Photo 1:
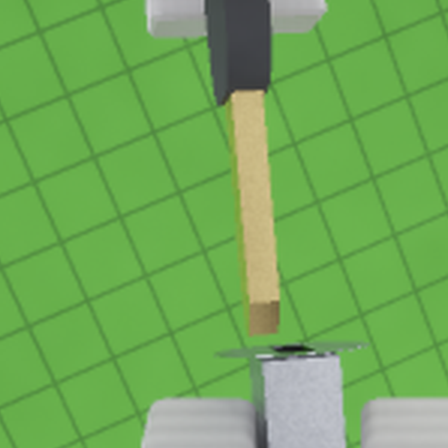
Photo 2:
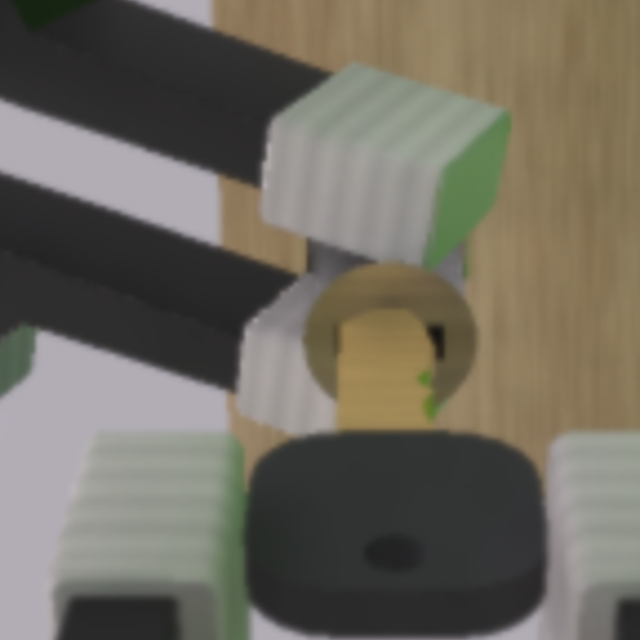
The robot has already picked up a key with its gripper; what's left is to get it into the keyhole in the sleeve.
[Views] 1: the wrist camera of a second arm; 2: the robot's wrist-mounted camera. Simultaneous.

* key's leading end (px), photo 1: [262, 334]
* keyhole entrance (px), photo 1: [291, 349]
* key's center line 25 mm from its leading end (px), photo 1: [237, 47]
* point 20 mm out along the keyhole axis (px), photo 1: [276, 121]
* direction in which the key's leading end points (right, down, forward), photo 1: [0.08, 0.99, 0.10]
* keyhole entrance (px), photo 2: [390, 342]
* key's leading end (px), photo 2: [392, 322]
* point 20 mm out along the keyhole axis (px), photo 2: [393, 473]
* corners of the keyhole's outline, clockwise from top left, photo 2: [336, 324], [444, 324], [443, 359], [336, 359]
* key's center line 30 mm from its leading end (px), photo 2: [395, 528]
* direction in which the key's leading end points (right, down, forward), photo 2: [0.01, -0.47, 0.88]
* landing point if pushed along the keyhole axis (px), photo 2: [391, 314]
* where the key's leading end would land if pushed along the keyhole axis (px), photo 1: [263, 351]
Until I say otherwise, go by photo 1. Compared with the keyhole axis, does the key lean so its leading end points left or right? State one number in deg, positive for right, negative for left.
1
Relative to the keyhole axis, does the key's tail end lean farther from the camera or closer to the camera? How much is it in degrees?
0°
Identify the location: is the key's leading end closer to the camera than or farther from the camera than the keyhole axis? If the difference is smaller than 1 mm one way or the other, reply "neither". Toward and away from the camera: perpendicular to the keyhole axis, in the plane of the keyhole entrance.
neither
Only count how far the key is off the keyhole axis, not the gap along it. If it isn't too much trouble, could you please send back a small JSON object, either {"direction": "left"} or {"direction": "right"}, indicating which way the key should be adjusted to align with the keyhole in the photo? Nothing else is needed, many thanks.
{"direction": "right"}
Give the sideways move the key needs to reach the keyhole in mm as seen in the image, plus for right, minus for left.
+2.5 mm
